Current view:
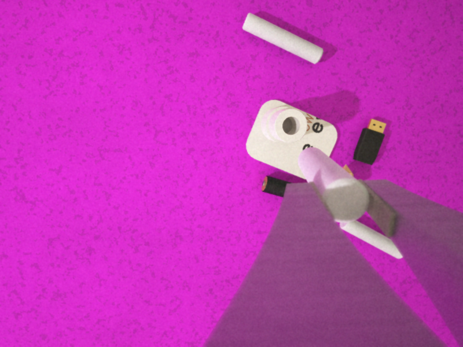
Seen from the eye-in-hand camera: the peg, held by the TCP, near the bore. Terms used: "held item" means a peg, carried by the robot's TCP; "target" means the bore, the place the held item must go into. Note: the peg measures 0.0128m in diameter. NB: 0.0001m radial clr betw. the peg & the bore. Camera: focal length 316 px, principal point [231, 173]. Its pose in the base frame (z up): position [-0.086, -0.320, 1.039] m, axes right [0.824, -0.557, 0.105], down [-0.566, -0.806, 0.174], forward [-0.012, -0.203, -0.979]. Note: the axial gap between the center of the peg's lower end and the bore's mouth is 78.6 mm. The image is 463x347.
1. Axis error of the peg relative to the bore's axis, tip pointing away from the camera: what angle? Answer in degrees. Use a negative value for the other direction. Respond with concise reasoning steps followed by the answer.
Tip at [311, 160]
50 mm back along its center line: [333, 187]
If it were straight, that would be at [366, 180]
The difference has a component of 28.0 px towards the camera
At about 2.92 px/mm, that's 28.0 / 2.92 = 9.6 mm
Its back end leans asin(9.6 / 50) = 11° that way, so its tip points away from the camera
=> +11

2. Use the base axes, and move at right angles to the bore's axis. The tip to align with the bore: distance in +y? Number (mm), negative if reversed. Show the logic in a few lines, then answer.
Move down in the image ≈ -16.6 mm, along [-0.72, -0.69, 0.00]
Move away from the camera ≈ 9.9 mm, along [0.69, -0.72, 0.00]
y: -16.6 × -0.69 + 9.9 × -0.72 = 4.3 mm
=> +4.3

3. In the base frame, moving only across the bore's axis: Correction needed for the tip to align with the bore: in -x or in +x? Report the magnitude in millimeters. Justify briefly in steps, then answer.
Move down in the image ≈ -16.6 mm, along [-0.72, -0.69, 0.00]
Move away from the camera ≈ 9.9 mm, along [0.69, -0.72, 0.00]
x: -16.6 × -0.72 + 9.9 × 0.69 = 18.8 mm
=> 18.8 mm +x

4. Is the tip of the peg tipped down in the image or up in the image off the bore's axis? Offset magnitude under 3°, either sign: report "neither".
Up

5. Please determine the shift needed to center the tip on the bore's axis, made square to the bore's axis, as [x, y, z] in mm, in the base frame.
[18.8, 4.4, 0.0]

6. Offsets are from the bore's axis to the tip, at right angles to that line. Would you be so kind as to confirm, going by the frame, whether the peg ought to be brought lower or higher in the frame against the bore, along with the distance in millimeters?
Higher, 16.6 mm

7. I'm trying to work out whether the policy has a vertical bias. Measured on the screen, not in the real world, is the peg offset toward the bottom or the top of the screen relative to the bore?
Bottom

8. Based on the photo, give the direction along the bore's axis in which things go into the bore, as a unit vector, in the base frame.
[0.00, 0.00, -1.00]

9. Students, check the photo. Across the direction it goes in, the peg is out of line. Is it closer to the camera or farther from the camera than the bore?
Closer

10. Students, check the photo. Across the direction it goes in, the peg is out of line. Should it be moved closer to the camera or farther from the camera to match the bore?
Farther

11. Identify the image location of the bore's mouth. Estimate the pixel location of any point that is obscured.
[291, 125]

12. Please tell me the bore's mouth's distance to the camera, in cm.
23.3 cm

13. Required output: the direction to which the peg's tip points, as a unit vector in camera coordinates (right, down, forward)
[0.10, -0.21, 0.97]

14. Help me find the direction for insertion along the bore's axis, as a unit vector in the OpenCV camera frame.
[-0.11, -0.17, 0.98]

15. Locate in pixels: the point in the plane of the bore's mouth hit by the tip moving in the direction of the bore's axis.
[272, 145]
